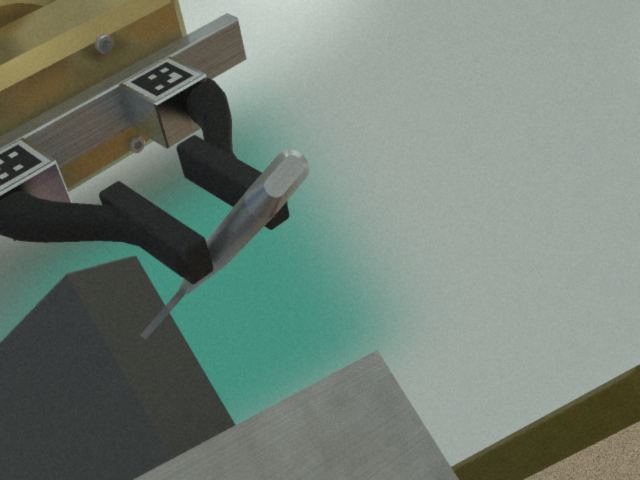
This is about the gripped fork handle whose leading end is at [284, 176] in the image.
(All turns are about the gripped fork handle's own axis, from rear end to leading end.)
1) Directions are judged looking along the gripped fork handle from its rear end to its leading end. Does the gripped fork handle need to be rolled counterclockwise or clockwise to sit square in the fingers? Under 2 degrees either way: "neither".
counterclockwise
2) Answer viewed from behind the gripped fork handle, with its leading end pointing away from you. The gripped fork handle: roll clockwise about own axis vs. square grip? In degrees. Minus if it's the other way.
+13.9
